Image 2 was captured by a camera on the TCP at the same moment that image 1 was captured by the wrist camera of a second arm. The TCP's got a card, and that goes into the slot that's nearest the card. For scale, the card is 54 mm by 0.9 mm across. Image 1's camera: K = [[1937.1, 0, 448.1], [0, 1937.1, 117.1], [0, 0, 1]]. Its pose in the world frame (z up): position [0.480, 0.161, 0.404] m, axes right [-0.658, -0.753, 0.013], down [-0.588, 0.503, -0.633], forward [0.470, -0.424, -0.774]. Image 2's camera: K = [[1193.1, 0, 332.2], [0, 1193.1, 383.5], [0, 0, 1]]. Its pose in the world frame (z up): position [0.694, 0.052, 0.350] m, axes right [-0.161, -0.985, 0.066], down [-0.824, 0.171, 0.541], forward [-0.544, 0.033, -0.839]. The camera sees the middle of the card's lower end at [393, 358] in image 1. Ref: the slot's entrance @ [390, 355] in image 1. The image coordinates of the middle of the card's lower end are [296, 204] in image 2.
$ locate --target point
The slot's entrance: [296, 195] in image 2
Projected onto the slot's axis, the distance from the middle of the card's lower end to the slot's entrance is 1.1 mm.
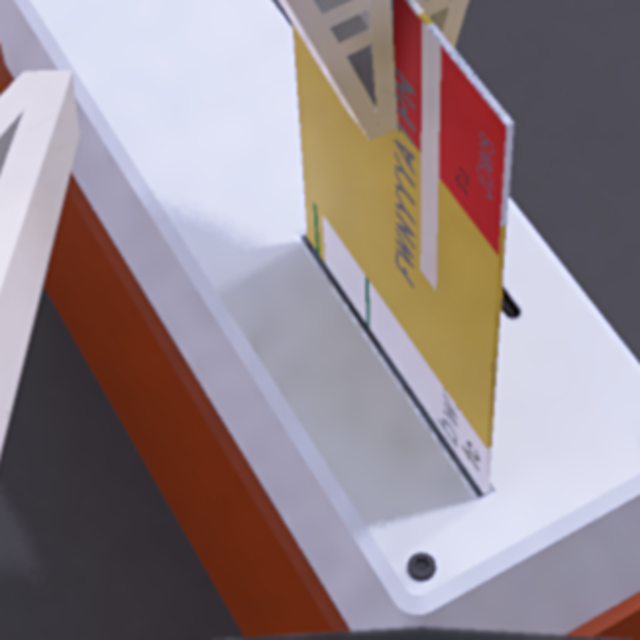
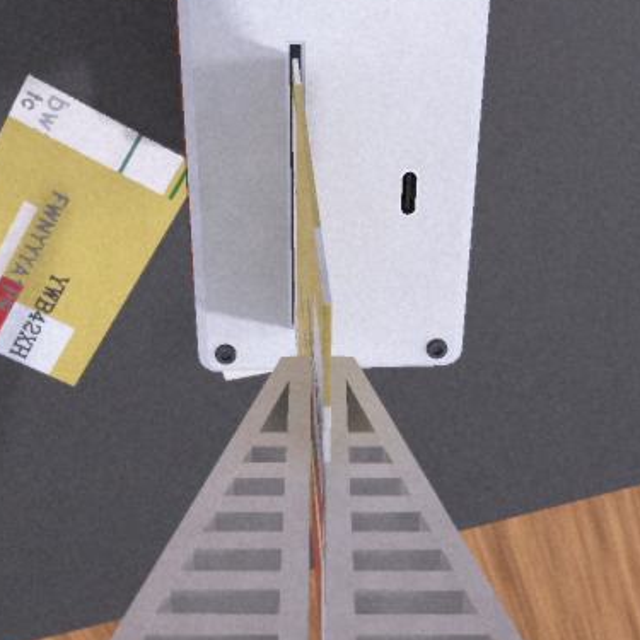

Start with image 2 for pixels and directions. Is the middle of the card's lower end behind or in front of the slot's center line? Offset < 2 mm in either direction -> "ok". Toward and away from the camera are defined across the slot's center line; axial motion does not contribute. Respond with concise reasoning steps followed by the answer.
Image 2: tip at [296, 204], slot at [296, 195]
Image 1: tip at [393, 358], slot at [390, 355]
Let g be the gap along the axis, d the offset away from image 2's camera, and s the offset to the right in image 2
s ≈ -0.3 mm
In image 2 it looks 1.6 mm out along the axis: 0.41 g + 0.91 d = 1.6
In image 1 it looks -0.4 mm out along the axis: 0.53 g - 0.7 d + 0.47 s = -0.4
Solving: g = 1.1 mm, d = 1.2 mm
Answer: ok
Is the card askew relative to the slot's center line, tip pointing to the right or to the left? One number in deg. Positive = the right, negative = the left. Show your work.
Tip at [296, 204]
50 mm back along its center line: [310, 346]
If it were straight, that would be at [309, 345]
The difference has a component of 0.8 px to the right
At about 6.79 px/mm, that's 0.8 / 6.79 = 0.1 mm
Its tail end leans asin(0.1 / 50) = 0° that way
Answer: 0
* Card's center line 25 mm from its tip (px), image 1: [392, 265]
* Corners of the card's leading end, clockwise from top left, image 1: [310, 243], [315, 240], [484, 484], [479, 487]
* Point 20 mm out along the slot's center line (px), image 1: [388, 282]
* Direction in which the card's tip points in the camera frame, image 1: [-0.02, 0.63, 0.77]
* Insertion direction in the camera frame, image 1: [-0.01, 0.63, 0.77]
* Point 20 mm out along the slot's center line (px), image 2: [301, 243]
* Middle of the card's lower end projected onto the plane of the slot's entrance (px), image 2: [295, 202]
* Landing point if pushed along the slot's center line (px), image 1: [393, 362]
